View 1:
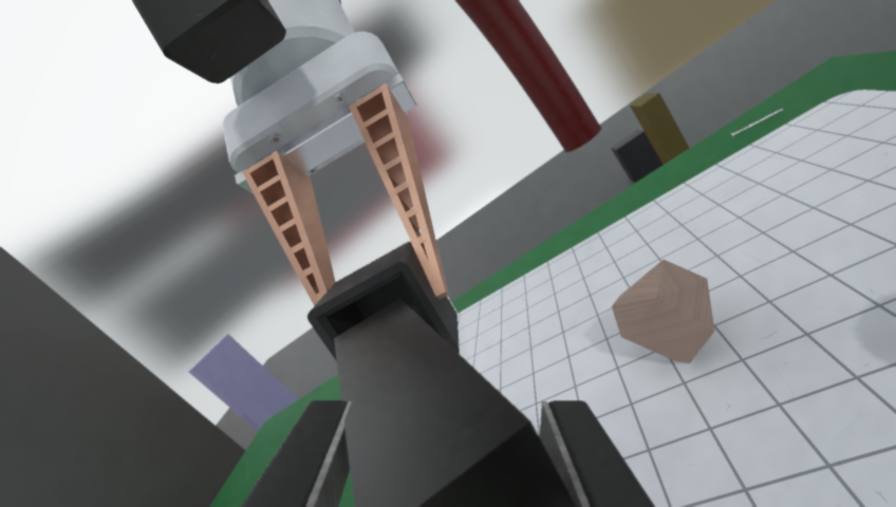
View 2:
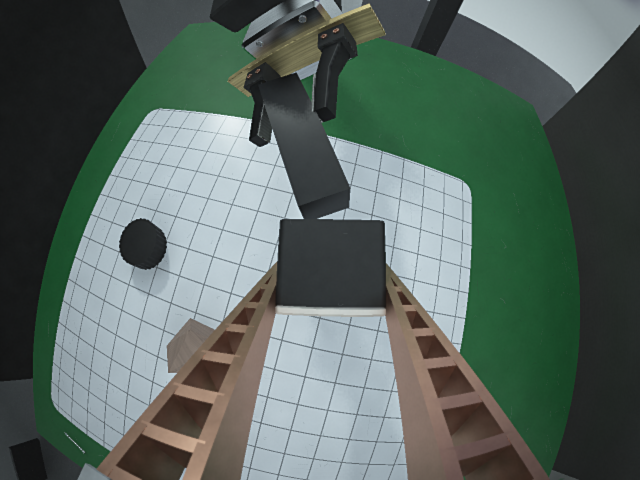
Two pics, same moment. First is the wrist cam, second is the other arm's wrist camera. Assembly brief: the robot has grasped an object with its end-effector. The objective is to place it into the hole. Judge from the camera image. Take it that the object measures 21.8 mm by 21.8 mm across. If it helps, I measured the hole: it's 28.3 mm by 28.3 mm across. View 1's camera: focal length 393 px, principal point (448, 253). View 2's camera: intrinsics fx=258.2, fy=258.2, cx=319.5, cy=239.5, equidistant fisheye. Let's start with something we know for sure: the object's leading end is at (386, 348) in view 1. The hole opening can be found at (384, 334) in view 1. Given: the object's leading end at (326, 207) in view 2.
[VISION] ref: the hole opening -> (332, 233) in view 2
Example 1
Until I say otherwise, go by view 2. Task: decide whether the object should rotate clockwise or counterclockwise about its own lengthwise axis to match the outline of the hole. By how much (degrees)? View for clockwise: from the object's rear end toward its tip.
counterclockwise, 2°
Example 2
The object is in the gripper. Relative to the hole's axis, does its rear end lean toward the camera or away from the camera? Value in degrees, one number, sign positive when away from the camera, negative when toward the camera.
1
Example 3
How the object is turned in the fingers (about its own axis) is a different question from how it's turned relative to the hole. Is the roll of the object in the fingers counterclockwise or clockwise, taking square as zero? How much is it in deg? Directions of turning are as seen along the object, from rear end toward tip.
counterclockwise, 29°
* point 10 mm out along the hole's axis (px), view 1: (378, 349)
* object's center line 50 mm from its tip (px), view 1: (431, 434)
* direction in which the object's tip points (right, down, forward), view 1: [-0.31, -0.07, 0.95]
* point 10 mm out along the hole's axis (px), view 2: (332, 210)
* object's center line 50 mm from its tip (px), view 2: (293, 122)
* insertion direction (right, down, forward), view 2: [-0.03, 0.97, -0.23]
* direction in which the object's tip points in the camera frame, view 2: [0.32, 0.91, -0.25]
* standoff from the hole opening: 11.6 mm
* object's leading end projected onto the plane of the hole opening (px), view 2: (325, 233)
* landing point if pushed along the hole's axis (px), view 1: (391, 331)
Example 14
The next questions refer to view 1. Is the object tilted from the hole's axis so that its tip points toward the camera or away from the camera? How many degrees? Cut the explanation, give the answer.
away, 15°
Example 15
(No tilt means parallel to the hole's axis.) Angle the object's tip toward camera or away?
toward
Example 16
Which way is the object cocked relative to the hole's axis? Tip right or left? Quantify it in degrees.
left, 14°
